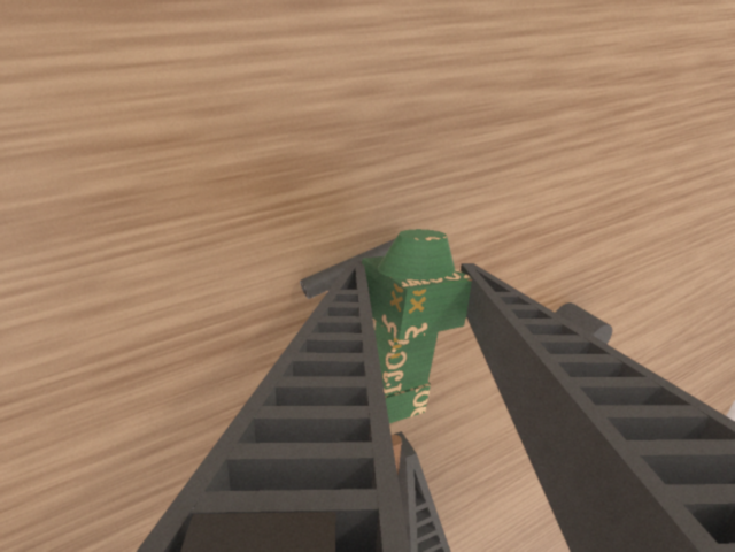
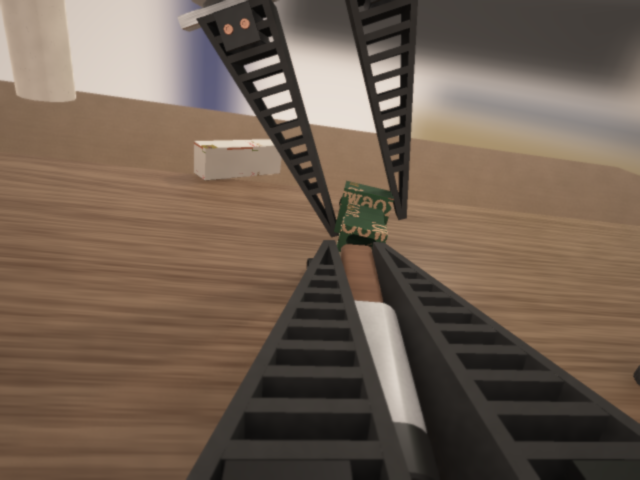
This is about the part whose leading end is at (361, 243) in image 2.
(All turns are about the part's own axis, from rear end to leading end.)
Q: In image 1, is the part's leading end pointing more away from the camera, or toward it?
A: Away

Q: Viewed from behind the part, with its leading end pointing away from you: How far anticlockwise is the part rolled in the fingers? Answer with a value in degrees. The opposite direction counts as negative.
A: +28

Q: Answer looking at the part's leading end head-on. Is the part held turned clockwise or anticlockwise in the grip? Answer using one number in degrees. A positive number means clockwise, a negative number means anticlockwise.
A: +28

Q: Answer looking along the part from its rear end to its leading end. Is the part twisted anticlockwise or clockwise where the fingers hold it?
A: Anticlockwise

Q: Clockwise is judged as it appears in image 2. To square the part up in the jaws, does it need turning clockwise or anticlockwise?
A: Anticlockwise
